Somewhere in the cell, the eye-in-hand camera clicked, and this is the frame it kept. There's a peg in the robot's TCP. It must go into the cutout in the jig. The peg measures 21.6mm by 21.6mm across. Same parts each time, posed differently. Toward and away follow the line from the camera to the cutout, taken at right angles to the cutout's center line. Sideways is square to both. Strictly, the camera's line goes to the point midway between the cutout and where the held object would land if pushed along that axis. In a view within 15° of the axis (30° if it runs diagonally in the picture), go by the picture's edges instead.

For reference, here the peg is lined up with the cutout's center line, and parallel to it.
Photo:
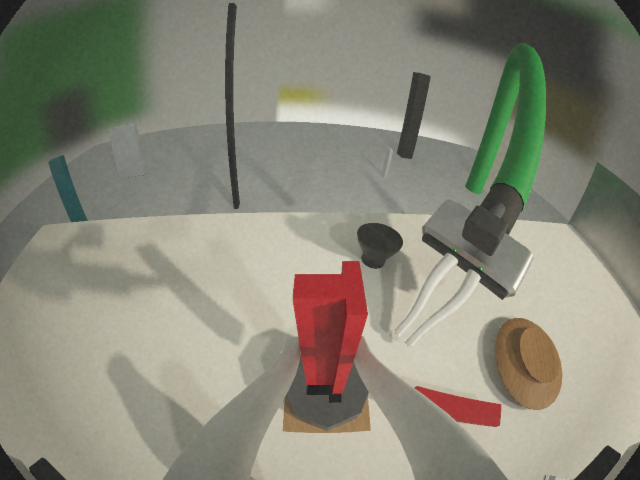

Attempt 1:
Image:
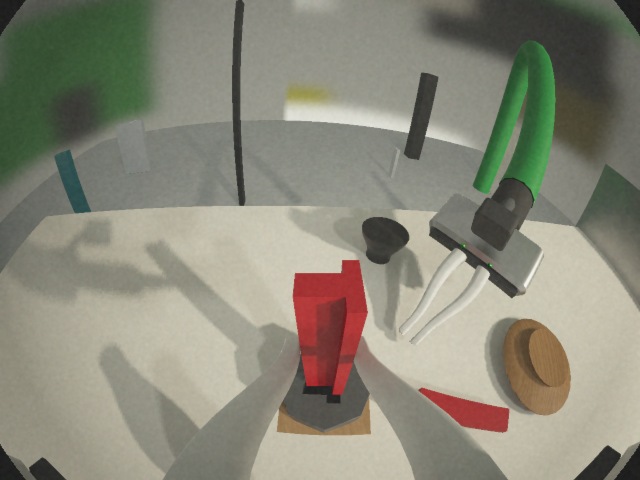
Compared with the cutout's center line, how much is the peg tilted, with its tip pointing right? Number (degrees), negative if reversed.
0

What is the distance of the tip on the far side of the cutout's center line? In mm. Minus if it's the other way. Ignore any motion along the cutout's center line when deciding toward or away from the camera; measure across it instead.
+2.2
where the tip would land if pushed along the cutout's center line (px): (324, 383)

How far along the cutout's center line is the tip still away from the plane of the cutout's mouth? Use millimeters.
Hard to tell from this far: about 0 to 17 mm. A closer look would help.

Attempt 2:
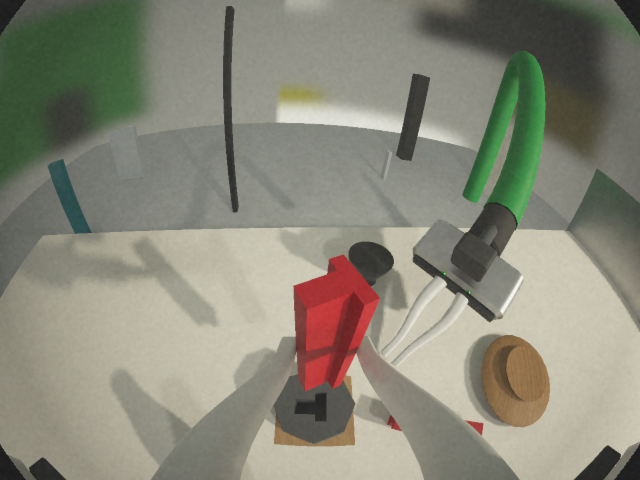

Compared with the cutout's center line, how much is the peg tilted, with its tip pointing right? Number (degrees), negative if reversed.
-3

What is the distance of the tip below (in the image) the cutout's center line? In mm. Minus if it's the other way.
-11.2
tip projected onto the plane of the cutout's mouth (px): (317, 393)

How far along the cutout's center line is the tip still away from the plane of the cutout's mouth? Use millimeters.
Hard to tell when looking along the axis: about 32 to 53 mm. A side view would help.

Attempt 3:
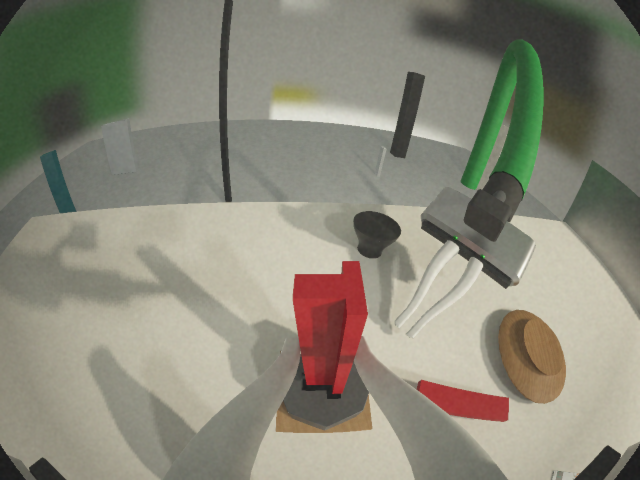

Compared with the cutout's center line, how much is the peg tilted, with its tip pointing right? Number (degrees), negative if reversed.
+1

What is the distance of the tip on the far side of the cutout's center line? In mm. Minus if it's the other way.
+1.6
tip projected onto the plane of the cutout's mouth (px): (324, 379)
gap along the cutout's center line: 3.9 mm

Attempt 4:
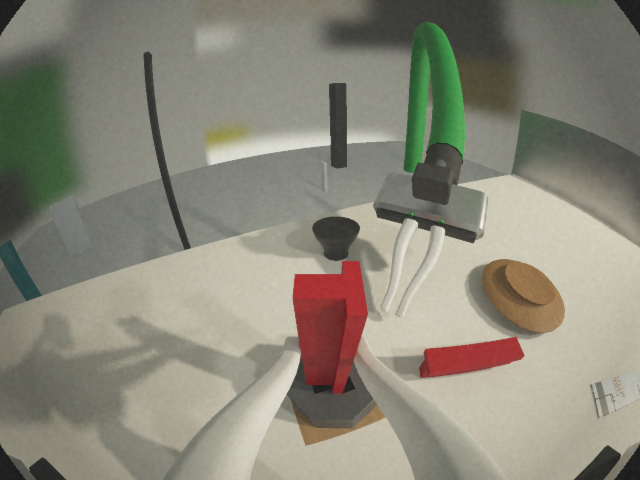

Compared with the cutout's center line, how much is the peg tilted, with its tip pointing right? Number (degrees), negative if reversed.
-5

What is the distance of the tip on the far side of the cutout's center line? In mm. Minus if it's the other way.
+1.2
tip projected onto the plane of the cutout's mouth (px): (324, 379)
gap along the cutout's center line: 2.4 mm

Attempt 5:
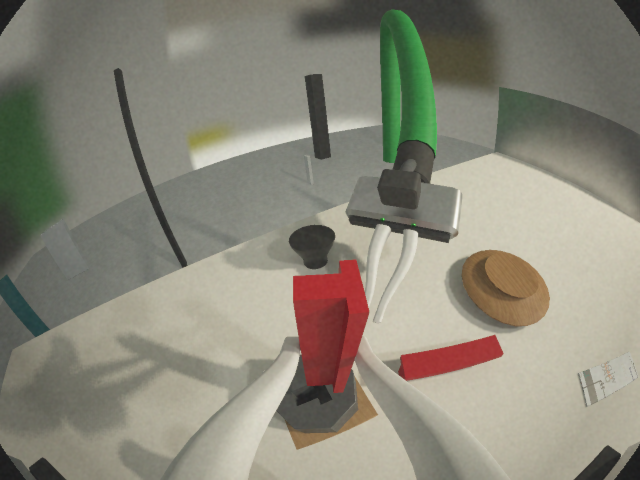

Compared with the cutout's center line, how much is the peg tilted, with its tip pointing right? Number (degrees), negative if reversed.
-8
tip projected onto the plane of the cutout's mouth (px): (329, 387)
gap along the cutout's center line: 21.1 mm

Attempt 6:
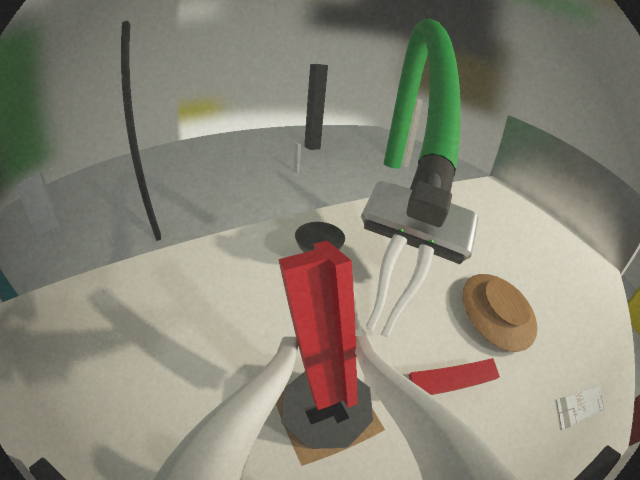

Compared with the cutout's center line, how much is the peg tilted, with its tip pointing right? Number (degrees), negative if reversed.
+7

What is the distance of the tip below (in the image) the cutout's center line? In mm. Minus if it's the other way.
-4.4
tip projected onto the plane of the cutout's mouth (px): (331, 403)

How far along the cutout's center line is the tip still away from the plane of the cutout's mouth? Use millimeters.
Hard to tell when looking along the axis: about 10 to 28 mm. A side view would help.
